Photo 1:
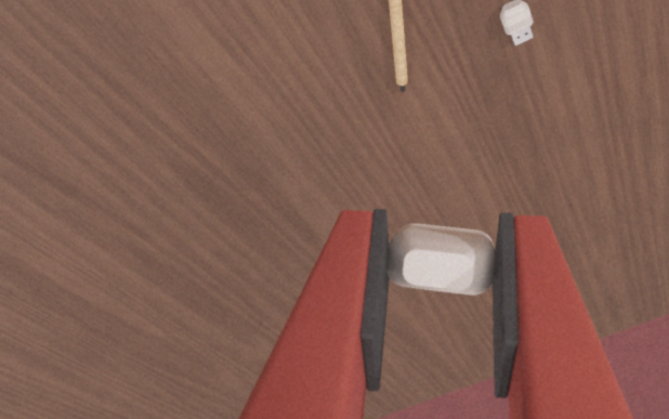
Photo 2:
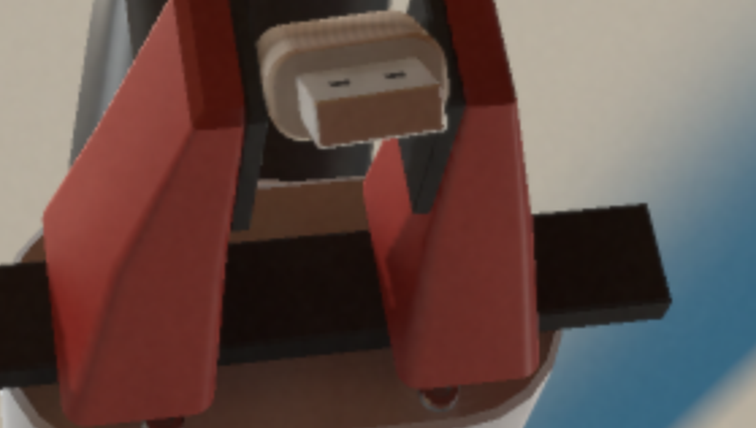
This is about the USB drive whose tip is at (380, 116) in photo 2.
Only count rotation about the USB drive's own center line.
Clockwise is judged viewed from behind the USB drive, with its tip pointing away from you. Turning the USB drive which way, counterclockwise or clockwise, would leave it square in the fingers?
counterclockwise

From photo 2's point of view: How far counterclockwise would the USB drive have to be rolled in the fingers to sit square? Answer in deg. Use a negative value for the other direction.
-4

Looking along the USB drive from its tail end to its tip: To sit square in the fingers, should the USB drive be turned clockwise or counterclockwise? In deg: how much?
4 degrees counterclockwise

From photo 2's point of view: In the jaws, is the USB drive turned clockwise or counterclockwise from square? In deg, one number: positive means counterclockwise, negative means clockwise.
+4
